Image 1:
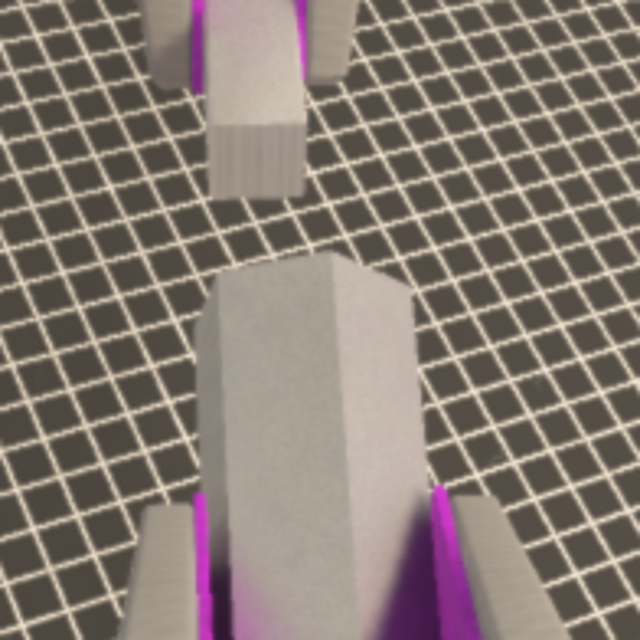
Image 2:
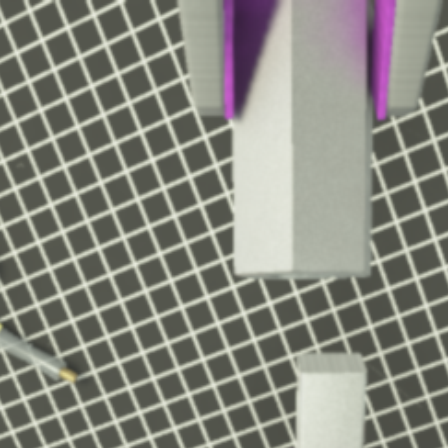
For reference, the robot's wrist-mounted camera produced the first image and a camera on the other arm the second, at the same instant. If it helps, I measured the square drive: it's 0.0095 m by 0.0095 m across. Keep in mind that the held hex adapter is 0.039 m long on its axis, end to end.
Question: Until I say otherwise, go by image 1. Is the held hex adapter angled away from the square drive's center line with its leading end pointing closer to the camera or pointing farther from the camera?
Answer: Closer

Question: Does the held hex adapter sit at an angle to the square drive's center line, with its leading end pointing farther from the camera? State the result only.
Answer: No

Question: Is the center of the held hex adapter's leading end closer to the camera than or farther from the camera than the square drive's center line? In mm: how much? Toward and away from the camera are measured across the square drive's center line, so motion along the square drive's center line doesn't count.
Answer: Farther, 8.7 mm

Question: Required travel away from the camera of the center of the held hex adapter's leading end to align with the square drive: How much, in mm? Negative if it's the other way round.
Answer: -8.7

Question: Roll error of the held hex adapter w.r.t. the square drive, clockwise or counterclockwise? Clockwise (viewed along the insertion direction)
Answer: Clockwise

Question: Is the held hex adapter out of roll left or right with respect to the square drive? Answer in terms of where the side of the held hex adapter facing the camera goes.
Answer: Right

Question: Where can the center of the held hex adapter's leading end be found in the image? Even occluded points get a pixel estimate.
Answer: [300, 304]

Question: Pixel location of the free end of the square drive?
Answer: [257, 162]

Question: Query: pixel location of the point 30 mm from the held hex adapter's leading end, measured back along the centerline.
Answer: [319, 600]

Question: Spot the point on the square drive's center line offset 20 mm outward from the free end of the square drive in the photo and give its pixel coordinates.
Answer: [268, 314]

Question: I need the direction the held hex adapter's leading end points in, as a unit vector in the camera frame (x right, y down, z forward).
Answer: [-0.04, -0.93, 0.36]

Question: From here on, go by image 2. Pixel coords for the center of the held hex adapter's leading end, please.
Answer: [304, 276]

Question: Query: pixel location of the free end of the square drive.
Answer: [331, 362]

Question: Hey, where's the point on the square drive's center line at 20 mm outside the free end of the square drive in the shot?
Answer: [335, 224]

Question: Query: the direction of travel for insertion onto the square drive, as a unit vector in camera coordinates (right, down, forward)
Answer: [0.00, 0.92, 0.40]

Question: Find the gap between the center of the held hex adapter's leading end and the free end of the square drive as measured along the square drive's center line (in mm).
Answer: 11.0 mm

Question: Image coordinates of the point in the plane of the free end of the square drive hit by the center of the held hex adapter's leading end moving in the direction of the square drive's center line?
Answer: [303, 346]

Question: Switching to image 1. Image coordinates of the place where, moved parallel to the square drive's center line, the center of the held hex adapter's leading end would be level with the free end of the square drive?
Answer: [293, 224]

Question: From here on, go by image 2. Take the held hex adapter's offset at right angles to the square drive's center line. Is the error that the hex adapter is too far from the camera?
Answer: Yes
